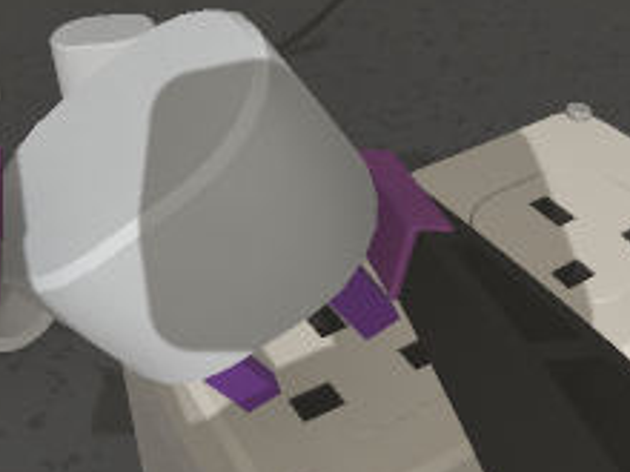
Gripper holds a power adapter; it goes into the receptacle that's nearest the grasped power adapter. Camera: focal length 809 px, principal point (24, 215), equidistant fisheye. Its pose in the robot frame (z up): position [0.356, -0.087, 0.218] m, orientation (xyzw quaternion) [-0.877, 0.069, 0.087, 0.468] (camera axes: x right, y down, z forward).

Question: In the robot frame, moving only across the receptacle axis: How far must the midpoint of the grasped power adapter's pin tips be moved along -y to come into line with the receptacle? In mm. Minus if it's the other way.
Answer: -1.5

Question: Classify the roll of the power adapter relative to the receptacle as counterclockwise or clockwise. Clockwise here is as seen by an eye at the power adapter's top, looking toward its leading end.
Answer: Clockwise

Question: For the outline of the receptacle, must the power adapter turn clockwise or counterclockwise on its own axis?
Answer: Counterclockwise

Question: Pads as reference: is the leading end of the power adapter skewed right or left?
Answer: Right

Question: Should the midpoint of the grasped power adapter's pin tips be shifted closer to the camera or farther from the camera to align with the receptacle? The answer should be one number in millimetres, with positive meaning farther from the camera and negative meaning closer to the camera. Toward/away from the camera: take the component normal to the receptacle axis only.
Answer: 4.1

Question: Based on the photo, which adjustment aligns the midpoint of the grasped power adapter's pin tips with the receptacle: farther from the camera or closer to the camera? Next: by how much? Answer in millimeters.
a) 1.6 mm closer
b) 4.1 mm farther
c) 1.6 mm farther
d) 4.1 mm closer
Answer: b

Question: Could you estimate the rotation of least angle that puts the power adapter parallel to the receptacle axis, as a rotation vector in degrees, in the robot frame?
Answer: [-6, 32, 0]

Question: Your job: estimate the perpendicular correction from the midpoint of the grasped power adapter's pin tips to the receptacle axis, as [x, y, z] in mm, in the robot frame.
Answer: [7.9, 1.5, 0.0]

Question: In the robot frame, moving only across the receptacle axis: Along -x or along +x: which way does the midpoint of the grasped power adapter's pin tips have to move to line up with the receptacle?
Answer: +x

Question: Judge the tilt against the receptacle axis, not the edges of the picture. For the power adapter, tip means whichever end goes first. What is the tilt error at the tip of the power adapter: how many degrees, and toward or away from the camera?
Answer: 18° away from the camera

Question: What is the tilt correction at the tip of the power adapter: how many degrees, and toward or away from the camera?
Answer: 18° toward the camera

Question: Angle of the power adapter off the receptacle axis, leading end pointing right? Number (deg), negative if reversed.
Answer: 28

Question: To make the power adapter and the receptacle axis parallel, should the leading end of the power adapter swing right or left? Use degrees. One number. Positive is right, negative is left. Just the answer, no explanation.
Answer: -28

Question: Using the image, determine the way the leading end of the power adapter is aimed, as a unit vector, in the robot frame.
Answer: [0.53, 0.10, -0.84]

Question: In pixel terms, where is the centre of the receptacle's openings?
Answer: (343, 341)

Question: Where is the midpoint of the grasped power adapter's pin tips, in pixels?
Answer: (303, 314)

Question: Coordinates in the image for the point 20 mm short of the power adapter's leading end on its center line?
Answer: (238, 254)

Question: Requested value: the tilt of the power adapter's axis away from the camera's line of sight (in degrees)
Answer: 41

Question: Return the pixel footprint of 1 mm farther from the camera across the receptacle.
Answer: 4.1

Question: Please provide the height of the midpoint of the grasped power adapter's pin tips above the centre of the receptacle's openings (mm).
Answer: 10.1

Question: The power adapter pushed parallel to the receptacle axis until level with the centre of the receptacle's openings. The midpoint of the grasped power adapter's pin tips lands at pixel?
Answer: (303, 357)

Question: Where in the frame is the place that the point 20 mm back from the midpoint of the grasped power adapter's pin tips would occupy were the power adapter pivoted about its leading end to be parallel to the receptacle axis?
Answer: (302, 214)

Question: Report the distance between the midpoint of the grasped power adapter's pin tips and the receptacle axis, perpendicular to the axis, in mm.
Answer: 8.1

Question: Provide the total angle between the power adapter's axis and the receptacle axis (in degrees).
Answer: 33
